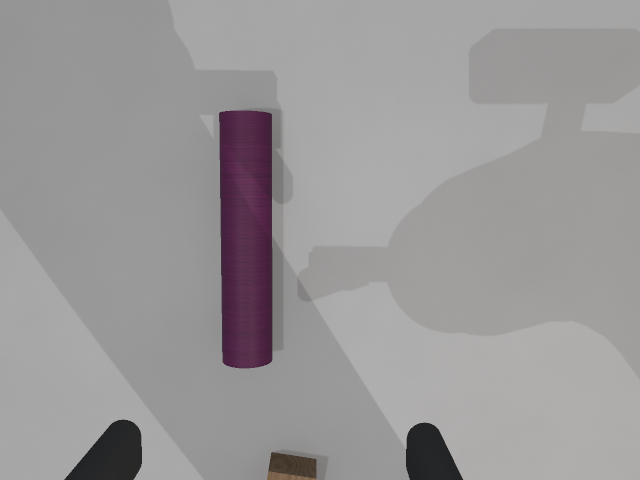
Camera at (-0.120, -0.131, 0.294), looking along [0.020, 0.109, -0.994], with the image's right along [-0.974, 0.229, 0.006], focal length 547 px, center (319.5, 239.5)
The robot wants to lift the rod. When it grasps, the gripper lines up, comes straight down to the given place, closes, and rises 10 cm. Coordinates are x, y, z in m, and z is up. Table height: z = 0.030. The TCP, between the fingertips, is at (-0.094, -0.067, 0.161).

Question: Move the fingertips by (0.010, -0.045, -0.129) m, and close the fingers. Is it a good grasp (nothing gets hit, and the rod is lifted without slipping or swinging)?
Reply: Yes

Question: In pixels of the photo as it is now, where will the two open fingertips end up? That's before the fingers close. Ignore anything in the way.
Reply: (183, 233) and (323, 235)

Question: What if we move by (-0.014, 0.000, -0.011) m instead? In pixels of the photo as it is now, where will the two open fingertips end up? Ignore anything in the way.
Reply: (203, 417) and (448, 420)
